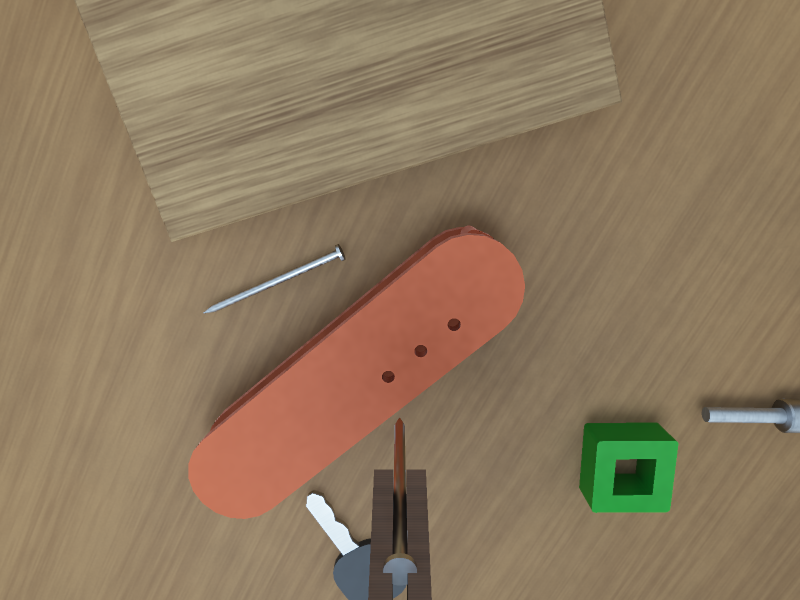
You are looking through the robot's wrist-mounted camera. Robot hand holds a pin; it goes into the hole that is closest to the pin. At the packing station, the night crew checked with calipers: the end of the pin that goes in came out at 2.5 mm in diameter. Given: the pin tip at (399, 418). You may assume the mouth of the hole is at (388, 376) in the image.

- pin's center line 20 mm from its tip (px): (399, 465)
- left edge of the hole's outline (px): (381, 376)
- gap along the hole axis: 25.6 mm
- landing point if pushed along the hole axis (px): (399, 379)
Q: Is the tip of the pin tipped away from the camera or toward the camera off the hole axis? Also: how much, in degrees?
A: 3° toward
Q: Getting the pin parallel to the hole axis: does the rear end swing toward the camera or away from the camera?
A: toward
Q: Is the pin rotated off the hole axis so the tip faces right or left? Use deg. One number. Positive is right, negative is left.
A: 0
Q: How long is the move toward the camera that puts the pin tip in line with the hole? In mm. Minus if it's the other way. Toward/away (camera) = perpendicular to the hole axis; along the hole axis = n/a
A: 0.7
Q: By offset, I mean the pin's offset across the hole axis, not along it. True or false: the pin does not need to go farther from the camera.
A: True
